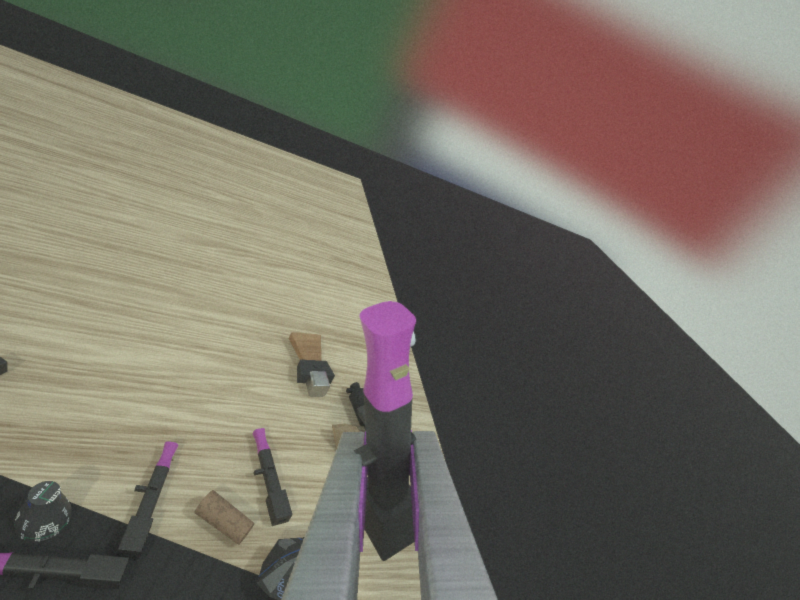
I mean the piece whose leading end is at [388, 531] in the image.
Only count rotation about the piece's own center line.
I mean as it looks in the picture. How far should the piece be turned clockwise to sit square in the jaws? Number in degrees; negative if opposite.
31

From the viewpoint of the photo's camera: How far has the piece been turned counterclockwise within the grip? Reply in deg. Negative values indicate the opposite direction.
31

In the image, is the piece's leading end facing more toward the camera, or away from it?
away
